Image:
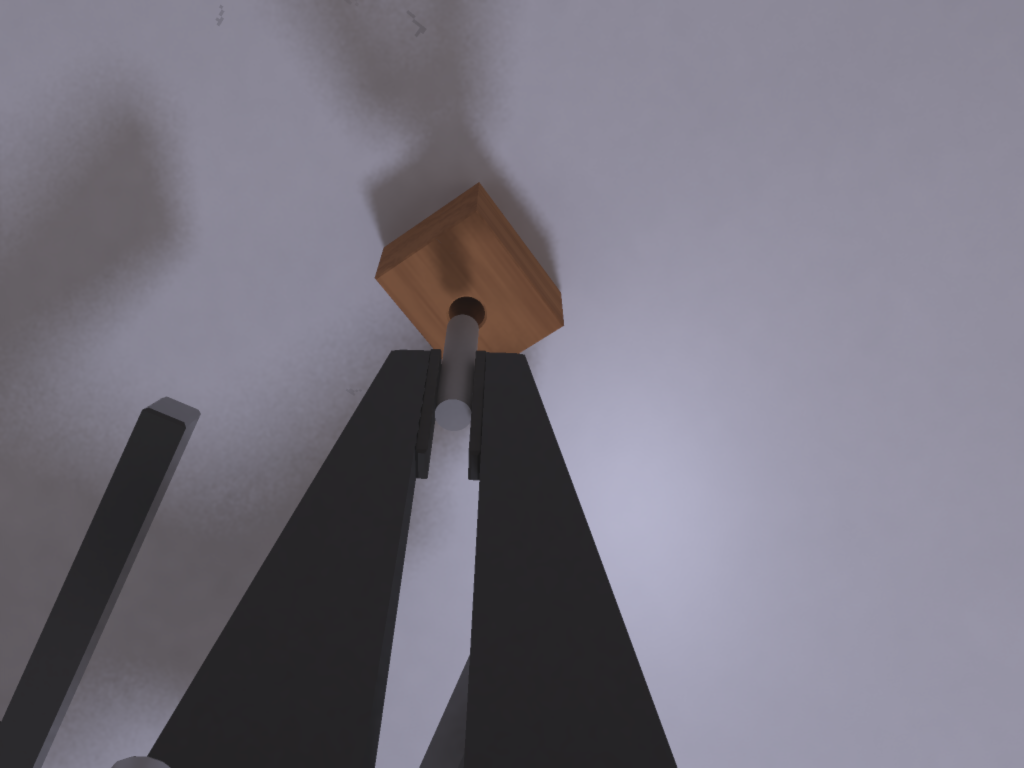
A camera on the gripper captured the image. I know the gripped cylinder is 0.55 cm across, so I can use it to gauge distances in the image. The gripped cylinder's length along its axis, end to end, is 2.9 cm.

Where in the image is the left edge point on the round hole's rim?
(448, 312)

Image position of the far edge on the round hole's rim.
(465, 330)

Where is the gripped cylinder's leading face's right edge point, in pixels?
(478, 330)

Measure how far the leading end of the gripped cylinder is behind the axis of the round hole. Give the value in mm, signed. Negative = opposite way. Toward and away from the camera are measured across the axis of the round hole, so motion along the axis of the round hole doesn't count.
-1

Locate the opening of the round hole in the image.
(466, 314)

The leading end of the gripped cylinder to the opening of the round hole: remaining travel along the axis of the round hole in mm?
7 mm

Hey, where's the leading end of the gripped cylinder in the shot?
(462, 329)

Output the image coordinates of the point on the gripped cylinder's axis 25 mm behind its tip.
(454, 403)

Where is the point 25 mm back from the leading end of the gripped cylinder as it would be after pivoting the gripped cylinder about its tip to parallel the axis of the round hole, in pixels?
(455, 403)

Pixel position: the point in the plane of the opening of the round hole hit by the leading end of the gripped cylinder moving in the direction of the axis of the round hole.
(464, 310)
